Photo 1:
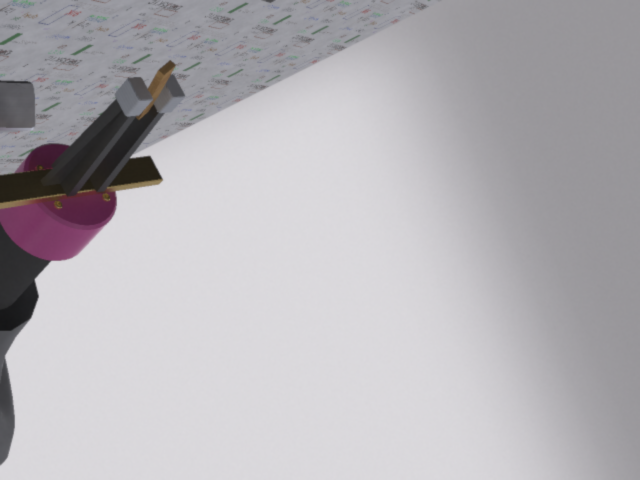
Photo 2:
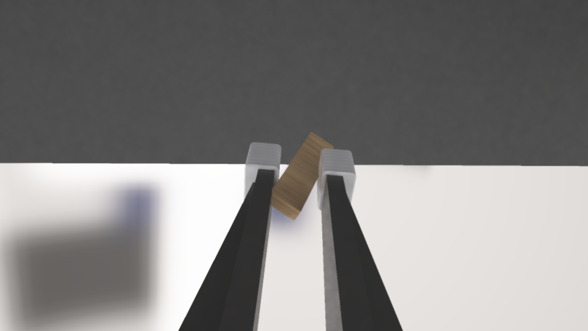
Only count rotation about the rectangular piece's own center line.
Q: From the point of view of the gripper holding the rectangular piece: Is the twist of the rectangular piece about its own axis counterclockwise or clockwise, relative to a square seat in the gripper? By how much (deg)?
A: Clockwise, 23.7°
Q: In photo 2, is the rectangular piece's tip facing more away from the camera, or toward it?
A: Away
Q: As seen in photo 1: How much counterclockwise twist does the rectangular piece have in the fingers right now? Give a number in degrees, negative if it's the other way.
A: 23.7
